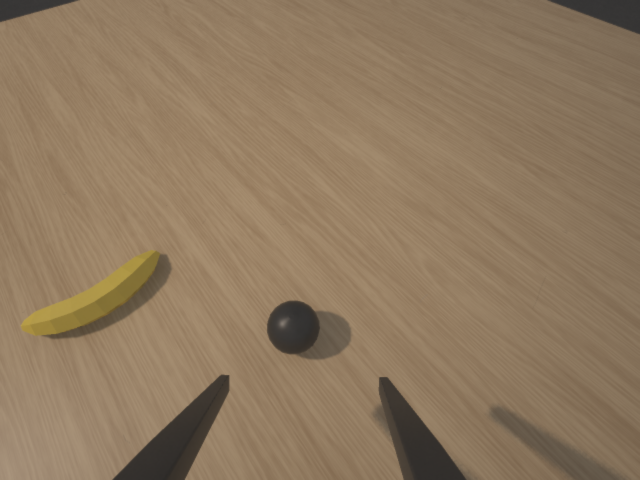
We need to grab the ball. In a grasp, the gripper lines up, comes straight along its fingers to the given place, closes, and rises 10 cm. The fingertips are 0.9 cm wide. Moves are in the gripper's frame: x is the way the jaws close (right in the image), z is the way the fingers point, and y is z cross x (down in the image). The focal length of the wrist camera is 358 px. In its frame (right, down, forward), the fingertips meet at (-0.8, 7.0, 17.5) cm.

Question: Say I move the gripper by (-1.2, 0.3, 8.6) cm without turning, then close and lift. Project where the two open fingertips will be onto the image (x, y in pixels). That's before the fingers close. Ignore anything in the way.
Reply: (244, 328) and (344, 329)

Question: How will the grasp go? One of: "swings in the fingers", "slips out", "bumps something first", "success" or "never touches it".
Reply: success
